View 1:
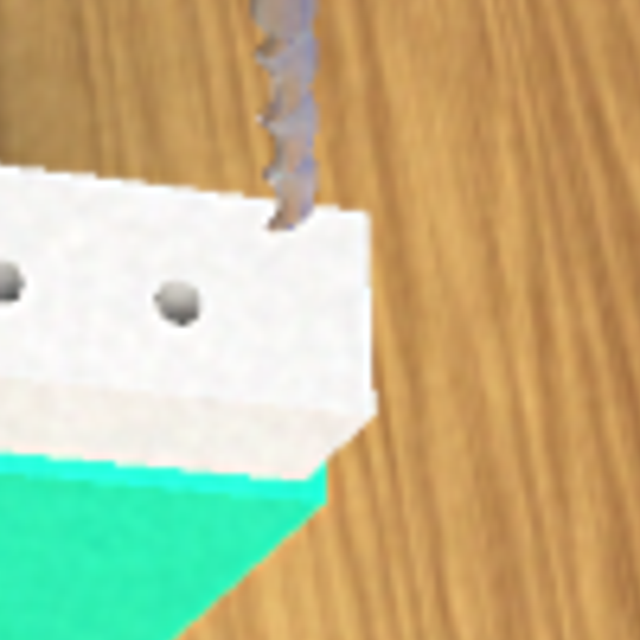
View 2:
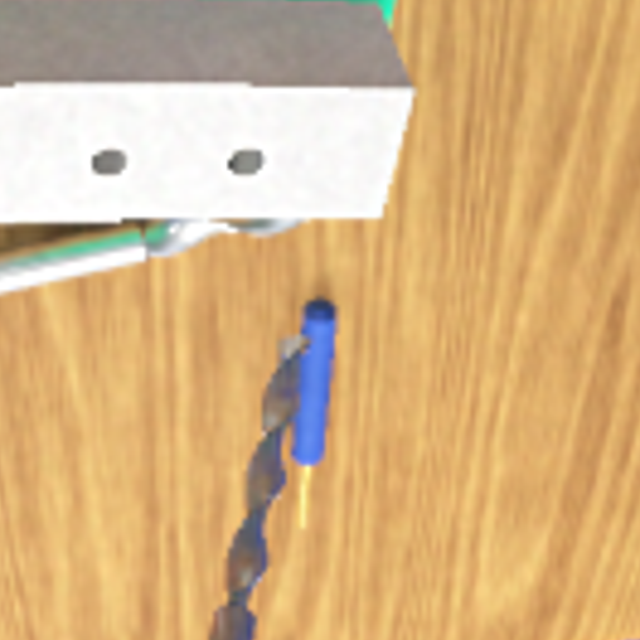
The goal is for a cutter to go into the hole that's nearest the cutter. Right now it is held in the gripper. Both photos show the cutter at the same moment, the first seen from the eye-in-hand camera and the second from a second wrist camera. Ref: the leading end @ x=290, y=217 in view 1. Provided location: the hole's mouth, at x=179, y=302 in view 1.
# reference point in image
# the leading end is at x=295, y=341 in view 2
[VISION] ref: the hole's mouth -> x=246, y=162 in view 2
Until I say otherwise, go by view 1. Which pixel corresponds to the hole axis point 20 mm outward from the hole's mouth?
x=250, y=206

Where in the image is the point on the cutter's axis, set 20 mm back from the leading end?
x=287, y=112

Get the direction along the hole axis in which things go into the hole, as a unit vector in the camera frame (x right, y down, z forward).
[-0.33, 0.35, 0.88]

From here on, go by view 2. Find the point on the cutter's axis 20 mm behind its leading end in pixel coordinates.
x=263, y=485

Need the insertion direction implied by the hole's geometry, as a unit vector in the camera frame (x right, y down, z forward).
[-0.20, -0.84, 0.49]

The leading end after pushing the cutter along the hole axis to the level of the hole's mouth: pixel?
x=252, y=186

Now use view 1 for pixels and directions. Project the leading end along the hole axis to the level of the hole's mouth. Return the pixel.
x=192, y=343

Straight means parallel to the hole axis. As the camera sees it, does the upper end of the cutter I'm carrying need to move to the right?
Yes

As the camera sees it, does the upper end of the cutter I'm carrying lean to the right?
No

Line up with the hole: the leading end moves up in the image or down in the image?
up

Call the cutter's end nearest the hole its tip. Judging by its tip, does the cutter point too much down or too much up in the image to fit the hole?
up

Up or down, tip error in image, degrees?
Up 5°
